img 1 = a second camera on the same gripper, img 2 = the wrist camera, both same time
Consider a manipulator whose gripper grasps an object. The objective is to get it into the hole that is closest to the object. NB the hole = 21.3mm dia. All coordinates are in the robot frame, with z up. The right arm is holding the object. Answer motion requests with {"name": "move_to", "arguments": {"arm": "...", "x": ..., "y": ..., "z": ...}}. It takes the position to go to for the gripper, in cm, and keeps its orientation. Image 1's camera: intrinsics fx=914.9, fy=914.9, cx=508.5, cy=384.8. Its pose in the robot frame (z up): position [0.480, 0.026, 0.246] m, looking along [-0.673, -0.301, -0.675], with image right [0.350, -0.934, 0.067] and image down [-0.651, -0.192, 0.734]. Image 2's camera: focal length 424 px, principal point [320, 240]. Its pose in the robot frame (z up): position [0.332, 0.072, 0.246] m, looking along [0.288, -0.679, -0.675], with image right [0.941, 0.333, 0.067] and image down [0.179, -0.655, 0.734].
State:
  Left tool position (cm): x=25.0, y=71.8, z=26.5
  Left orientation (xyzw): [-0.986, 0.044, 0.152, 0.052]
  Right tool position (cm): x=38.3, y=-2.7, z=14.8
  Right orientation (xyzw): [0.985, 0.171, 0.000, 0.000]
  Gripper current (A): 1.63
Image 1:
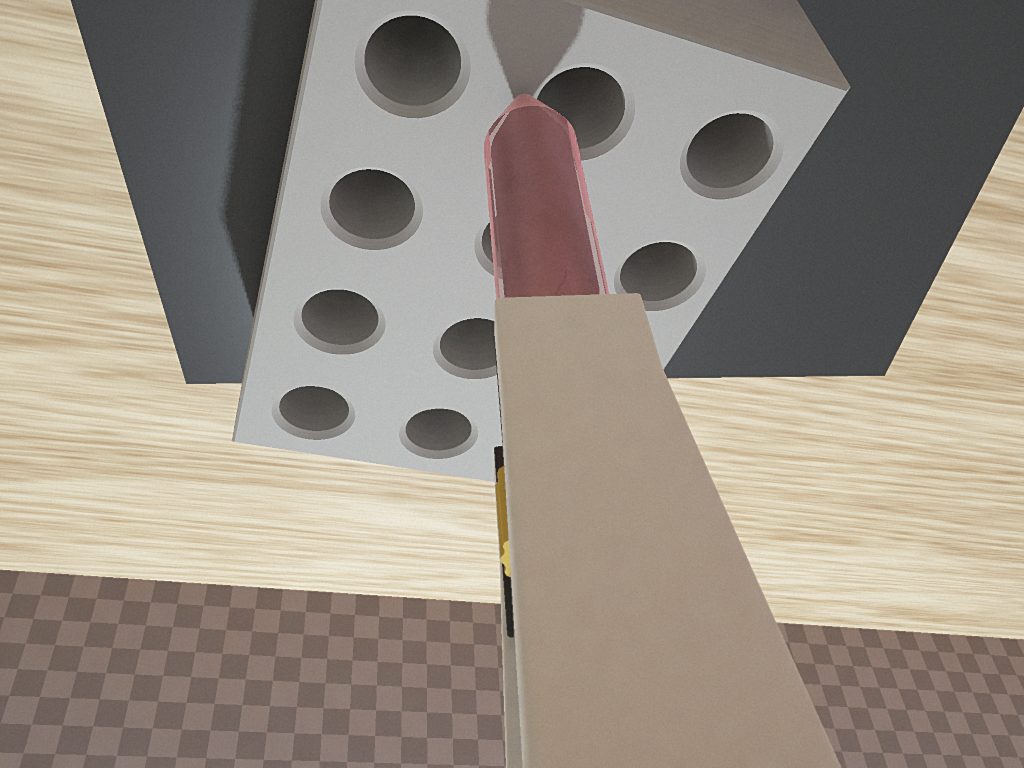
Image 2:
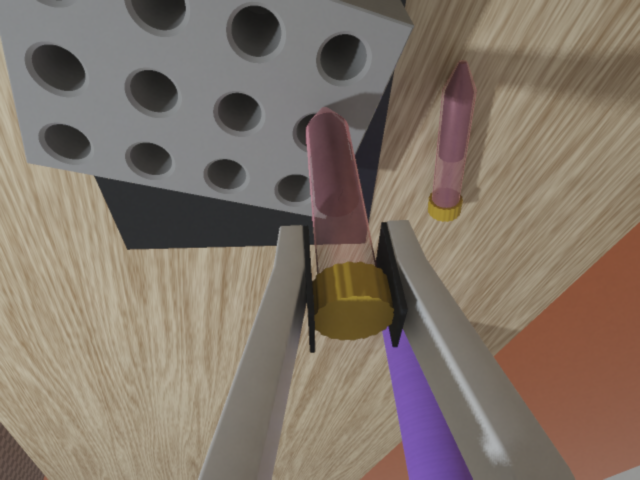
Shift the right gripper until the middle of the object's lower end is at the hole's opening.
{"name": "move_to", "arguments": {"arm": "right", "x": 38.4, "y": -4.1, "z": 14.7}}
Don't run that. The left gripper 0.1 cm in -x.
{"name": "move_to", "arguments": {"arm": "left", "x": 24.9, "y": 71.8, "z": 26.5}}
